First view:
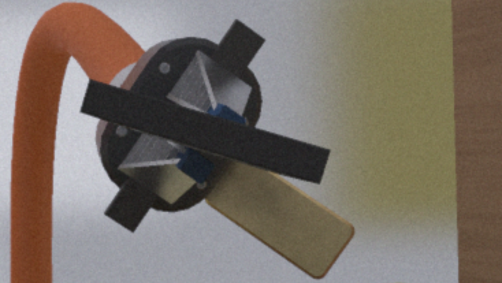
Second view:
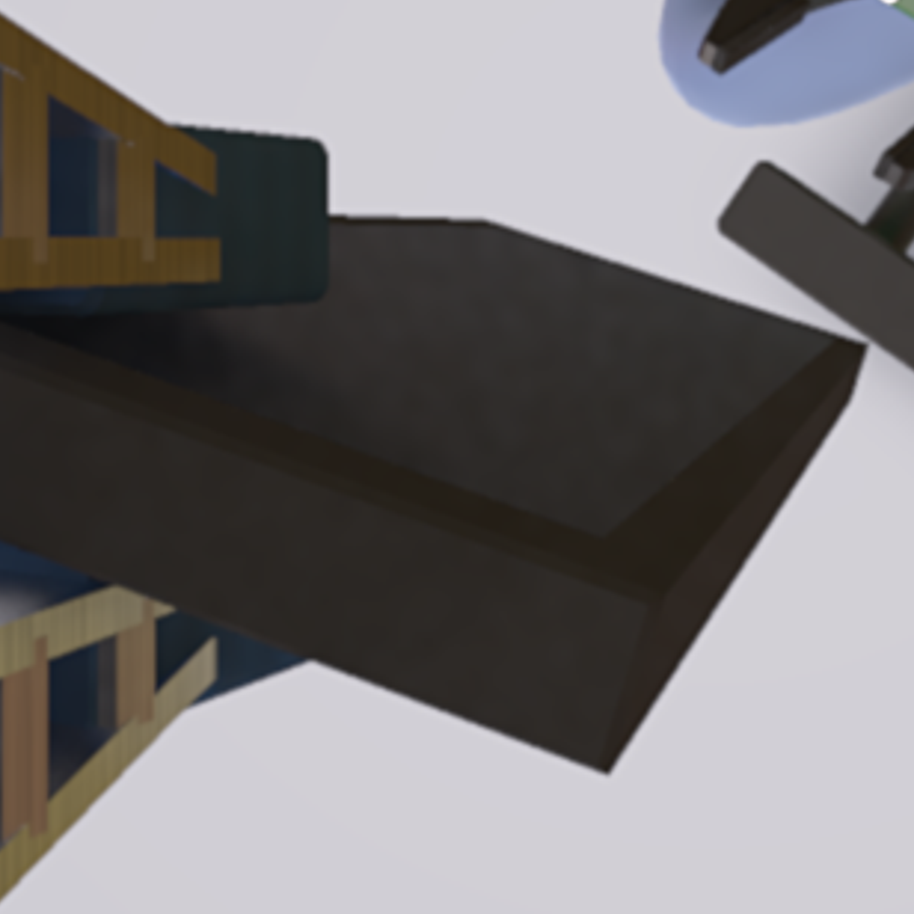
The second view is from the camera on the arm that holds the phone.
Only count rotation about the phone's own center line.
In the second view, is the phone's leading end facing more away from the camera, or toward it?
away
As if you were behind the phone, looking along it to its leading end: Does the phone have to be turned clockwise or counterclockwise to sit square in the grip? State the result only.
counterclockwise
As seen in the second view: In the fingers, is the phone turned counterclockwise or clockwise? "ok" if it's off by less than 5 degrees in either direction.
clockwise
